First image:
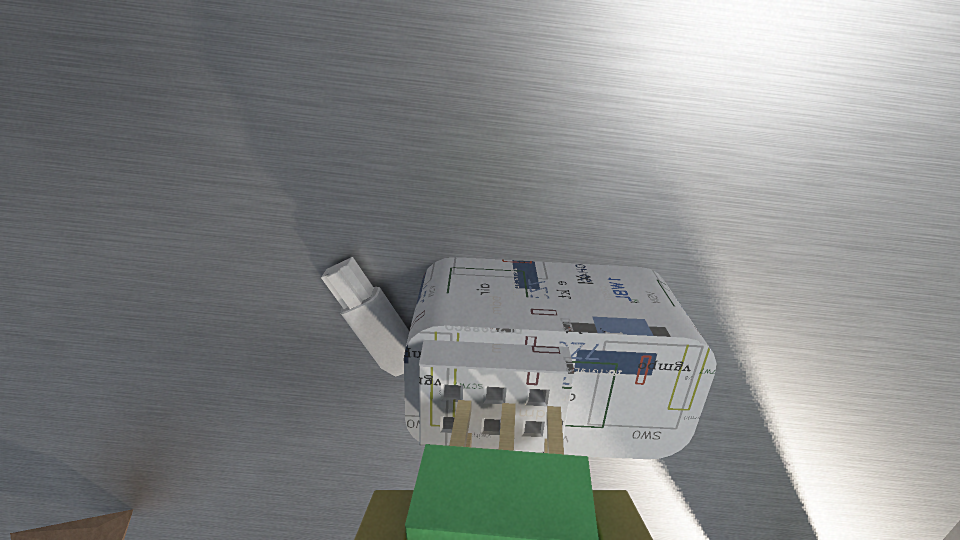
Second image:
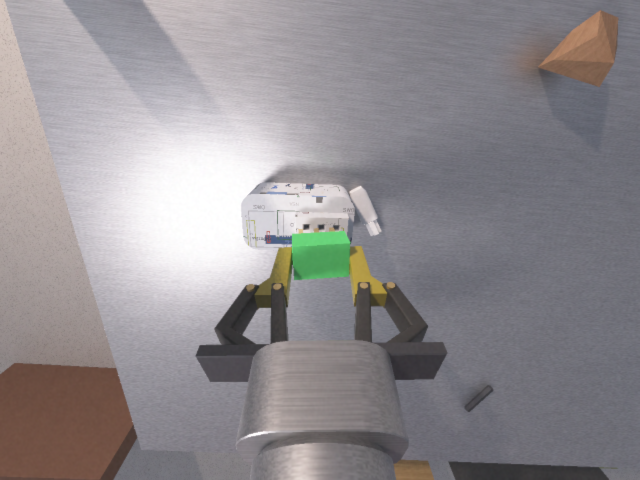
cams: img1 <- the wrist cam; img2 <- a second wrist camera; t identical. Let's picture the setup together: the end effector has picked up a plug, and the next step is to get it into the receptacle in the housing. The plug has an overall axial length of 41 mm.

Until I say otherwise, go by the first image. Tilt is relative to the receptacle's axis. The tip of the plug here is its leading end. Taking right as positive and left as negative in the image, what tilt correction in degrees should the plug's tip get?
-4.9°
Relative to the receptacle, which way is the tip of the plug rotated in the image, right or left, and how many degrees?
Right, 4.9 degrees
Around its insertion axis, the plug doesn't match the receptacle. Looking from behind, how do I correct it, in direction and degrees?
Clockwise by 3.1°
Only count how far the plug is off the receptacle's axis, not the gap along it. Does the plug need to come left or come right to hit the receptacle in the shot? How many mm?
Left, 4.0 mm
